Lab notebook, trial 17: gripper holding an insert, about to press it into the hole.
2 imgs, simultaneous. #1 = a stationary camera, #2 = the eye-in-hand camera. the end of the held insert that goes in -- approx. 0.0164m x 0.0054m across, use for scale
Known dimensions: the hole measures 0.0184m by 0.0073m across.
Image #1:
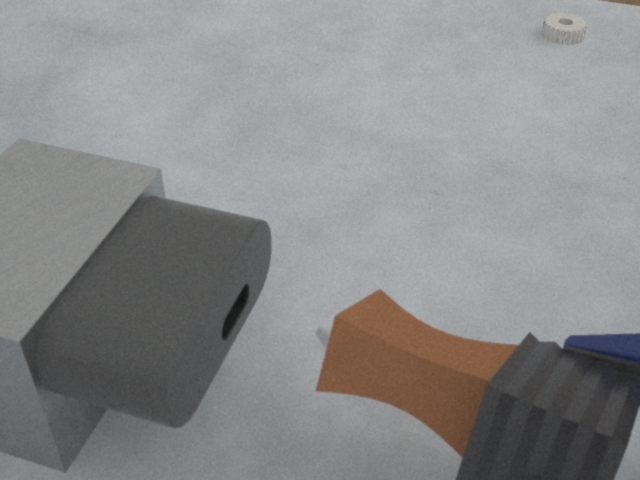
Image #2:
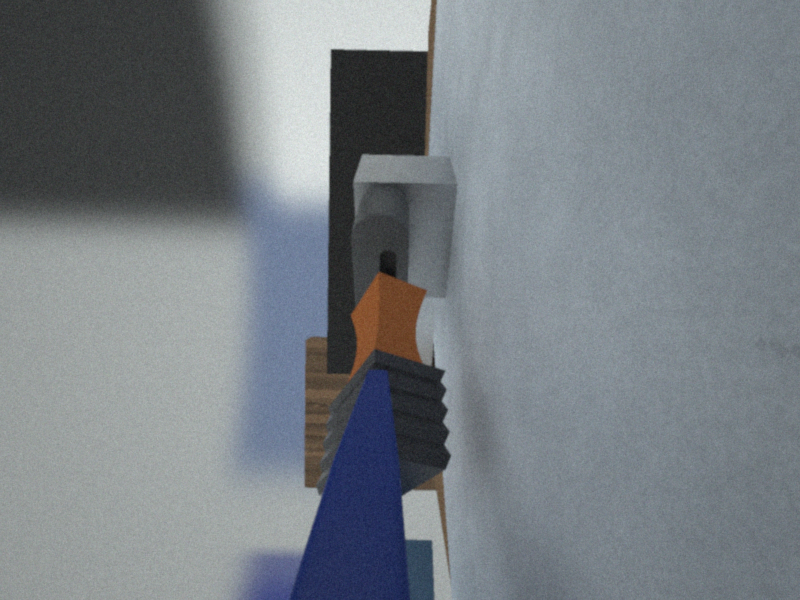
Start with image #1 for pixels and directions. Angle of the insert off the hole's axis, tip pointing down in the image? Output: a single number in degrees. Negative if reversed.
-9

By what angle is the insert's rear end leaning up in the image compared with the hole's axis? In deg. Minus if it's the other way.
-9

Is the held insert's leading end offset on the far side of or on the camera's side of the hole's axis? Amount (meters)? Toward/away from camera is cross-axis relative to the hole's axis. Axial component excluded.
far side, 0.0031 m

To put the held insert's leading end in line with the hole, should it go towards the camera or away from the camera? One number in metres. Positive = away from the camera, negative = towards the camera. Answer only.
-0.0031

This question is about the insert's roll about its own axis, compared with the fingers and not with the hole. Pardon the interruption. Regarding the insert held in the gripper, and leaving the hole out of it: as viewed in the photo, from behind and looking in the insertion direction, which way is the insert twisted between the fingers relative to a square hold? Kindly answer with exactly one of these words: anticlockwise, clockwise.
clockwise

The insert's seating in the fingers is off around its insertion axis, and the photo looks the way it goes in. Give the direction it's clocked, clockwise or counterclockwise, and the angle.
clockwise, 26°

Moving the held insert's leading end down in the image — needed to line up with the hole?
yes

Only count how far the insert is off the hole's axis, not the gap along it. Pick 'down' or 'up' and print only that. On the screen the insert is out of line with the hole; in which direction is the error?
up

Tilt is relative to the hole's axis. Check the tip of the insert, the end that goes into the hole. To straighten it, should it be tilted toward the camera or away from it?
Toward the camera

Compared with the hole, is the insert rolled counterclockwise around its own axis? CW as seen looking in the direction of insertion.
no

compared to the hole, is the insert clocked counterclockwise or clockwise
clockwise
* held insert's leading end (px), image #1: [324, 326]
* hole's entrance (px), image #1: [236, 311]
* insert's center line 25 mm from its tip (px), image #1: [409, 363]
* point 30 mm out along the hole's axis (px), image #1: [342, 338]
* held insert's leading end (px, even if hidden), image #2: [388, 290]
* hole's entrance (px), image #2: [388, 268]
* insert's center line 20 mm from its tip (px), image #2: [386, 326]
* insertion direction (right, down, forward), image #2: [0.01, -0.58, 0.81]
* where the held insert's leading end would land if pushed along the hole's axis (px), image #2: [390, 261]
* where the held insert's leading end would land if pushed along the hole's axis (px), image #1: [241, 306]

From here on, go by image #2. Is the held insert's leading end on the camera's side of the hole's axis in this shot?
yes

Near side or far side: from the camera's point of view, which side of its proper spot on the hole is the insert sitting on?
Near side
